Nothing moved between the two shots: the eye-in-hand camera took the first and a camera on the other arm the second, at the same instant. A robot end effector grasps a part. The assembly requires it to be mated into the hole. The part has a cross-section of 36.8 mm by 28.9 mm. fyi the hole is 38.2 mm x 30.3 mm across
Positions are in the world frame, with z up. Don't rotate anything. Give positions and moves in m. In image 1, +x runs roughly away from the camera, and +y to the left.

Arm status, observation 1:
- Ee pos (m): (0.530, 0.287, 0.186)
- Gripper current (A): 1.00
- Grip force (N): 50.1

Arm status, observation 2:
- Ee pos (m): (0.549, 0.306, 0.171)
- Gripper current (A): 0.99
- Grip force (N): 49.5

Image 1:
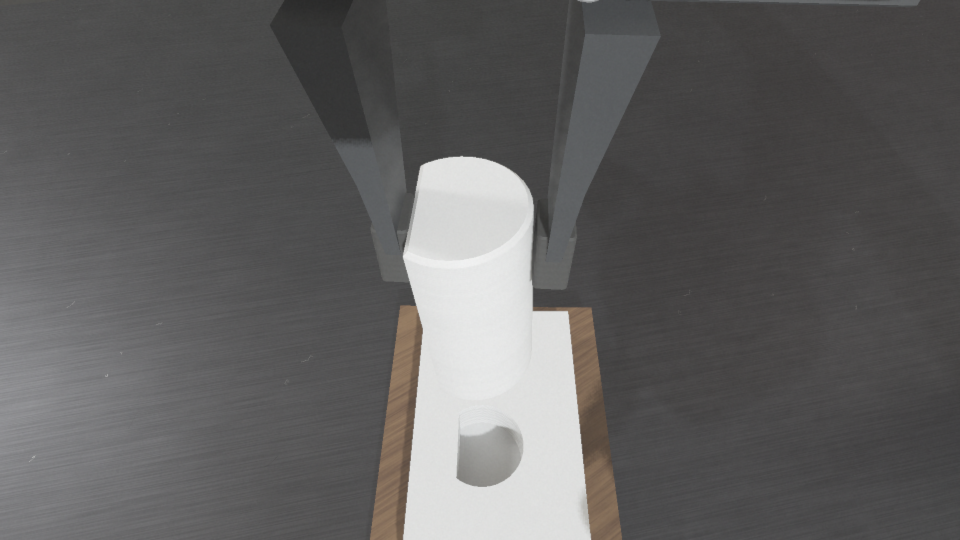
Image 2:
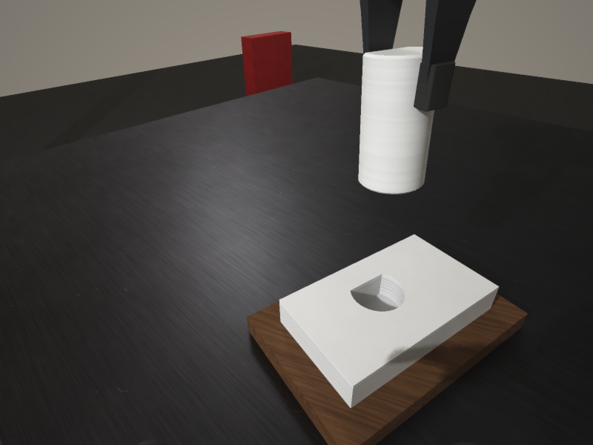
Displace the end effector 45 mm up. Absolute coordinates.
(0.549, 0.306, 0.216)
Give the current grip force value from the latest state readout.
49.5 N
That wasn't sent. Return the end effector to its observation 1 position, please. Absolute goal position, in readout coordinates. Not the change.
(0.530, 0.287, 0.186)
